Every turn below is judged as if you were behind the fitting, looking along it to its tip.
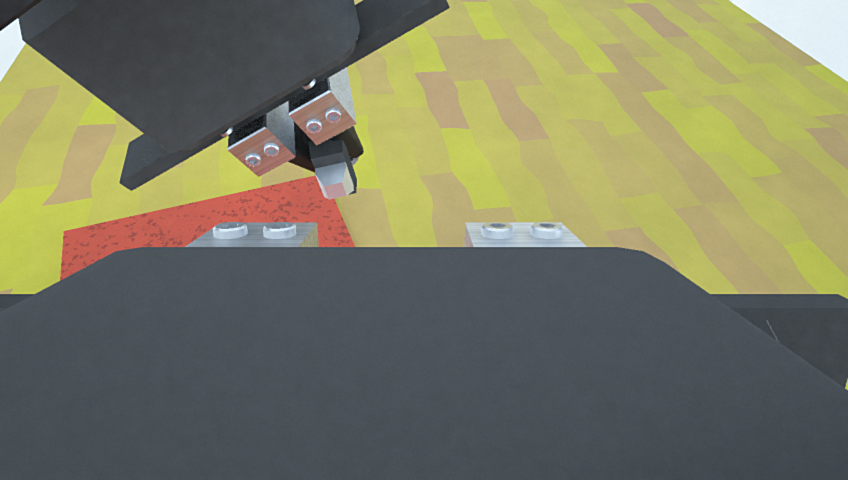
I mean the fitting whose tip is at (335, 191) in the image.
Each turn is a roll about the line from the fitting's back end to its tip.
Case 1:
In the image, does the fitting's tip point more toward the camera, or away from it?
Toward

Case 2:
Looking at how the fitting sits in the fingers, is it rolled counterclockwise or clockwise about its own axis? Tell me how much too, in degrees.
18° counterclockwise
